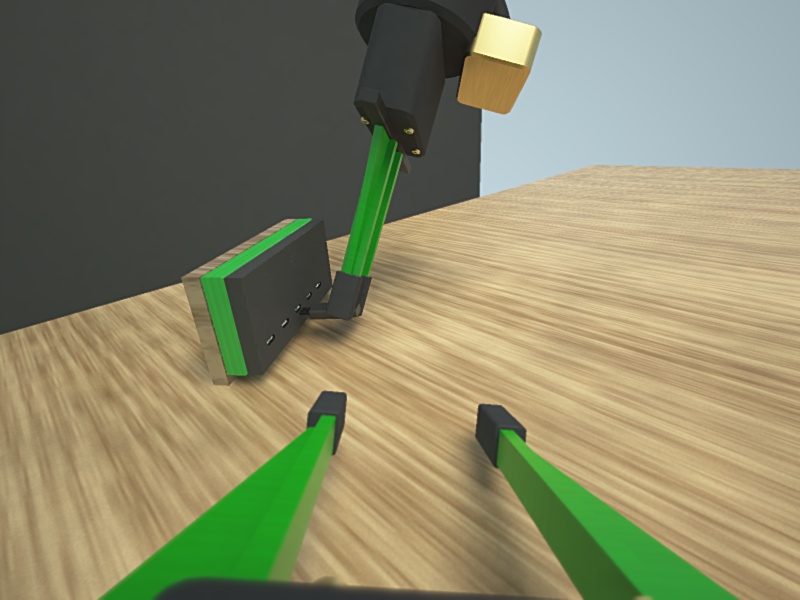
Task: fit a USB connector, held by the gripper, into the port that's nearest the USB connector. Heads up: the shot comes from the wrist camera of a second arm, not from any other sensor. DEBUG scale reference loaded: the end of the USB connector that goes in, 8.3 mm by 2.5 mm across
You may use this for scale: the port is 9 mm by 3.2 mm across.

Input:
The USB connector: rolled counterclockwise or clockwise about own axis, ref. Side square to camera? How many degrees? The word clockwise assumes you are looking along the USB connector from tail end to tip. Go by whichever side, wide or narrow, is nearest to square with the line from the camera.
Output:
Hard to tell from this view: somewhere between 13.0 deg counterclockwise and 47.0 deg counterclockwise. I'd look again from closer, or from another side.
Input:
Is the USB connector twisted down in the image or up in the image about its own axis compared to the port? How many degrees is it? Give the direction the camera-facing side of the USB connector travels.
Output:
Can't tell exactly from this view: somewhere between 24.0 deg up and 11.0 deg down. I'd look again from closer, or from another side.
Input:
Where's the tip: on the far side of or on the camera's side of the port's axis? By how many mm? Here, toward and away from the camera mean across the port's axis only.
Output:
far side, 0.4 mm
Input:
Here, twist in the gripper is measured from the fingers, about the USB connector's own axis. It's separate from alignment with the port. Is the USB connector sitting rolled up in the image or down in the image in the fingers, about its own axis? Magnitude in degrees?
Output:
Hard to tell from this view: probably between 9.0 deg up and 26.0 deg down. I'd look again from closer, or from another side.
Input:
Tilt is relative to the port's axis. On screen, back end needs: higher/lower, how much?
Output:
Lower, 2.1°
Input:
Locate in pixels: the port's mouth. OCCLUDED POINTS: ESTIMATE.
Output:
[298, 308]
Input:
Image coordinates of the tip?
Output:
[301, 311]
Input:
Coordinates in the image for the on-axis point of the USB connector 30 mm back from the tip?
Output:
[349, 310]
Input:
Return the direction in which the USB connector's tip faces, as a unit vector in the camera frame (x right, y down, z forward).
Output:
[-0.99, 0.03, 0.13]
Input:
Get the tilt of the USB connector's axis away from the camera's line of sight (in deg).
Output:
68.4 deg
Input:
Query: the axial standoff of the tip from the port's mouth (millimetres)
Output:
1.8 mm
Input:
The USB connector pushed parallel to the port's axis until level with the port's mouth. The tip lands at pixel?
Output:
[298, 311]
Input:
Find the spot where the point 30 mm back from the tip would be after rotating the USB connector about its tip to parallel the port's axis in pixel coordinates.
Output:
[348, 312]
